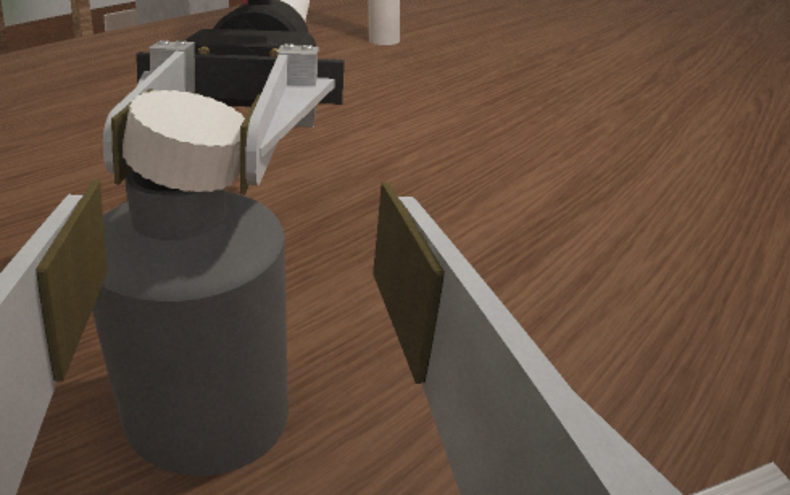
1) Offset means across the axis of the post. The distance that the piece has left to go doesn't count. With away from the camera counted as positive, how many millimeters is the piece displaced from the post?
-3 mm

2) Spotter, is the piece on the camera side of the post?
Yes

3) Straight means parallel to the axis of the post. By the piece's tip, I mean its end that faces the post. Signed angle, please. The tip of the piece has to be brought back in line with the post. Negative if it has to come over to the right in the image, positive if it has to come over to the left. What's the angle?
-17°

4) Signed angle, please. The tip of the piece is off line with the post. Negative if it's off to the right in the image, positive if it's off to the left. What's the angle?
17°

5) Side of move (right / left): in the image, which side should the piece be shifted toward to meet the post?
Left

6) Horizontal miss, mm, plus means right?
3 mm

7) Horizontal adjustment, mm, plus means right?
-3 mm

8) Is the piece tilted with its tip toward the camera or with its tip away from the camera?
It's tilted 4° with its tip away from the camera.
